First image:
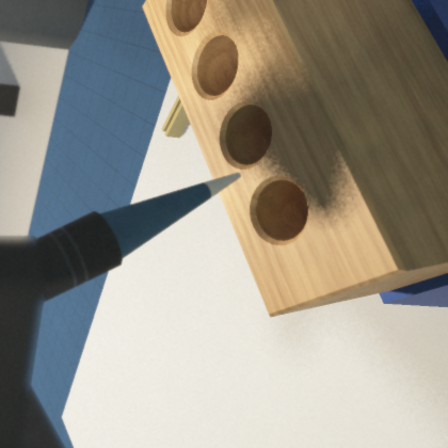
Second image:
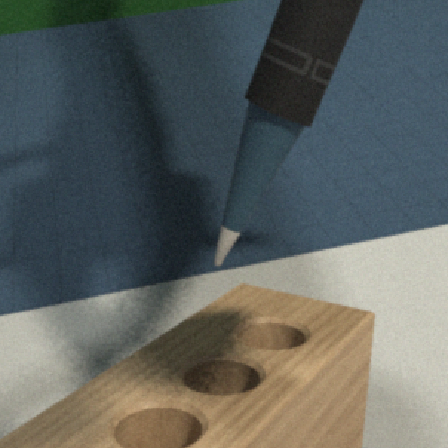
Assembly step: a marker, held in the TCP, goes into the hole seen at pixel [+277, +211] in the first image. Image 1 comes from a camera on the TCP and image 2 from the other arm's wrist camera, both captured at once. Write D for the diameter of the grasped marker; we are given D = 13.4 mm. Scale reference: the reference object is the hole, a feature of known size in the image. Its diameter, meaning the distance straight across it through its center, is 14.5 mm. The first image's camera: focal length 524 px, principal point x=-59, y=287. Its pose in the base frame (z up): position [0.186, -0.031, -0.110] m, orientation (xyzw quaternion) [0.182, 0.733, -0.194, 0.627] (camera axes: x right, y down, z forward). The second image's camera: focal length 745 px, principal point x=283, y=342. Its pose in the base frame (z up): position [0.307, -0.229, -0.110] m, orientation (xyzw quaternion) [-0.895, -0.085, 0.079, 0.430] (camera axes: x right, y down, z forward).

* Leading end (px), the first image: x=239, y=174
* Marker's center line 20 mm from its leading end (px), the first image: x=155, y=215
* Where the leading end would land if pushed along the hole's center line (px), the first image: x=297, y=166
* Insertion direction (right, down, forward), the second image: [-0.04, 0.90, 0.44]
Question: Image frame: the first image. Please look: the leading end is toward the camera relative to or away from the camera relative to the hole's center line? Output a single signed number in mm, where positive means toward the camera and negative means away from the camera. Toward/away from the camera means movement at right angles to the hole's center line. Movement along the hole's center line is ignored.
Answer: 6.6
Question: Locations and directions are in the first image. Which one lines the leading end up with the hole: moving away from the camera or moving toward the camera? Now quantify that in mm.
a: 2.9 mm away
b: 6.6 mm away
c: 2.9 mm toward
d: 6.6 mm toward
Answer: b
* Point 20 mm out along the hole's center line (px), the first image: x=205, y=223
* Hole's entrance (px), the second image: x=271, y=332
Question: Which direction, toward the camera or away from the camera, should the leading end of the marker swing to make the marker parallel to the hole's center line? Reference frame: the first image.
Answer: Away
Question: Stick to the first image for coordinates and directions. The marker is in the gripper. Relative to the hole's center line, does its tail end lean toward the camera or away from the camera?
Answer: Away
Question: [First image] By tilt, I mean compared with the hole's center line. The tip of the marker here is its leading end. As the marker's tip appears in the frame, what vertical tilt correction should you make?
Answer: Tip tilted down
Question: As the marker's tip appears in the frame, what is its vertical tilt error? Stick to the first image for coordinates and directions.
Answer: Tip tilted up
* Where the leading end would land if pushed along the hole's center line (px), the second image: x=216, y=334
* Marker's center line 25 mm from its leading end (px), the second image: x=264, y=146
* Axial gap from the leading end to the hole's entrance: 15.6 mm
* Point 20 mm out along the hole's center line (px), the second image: x=274, y=242
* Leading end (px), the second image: x=216, y=264
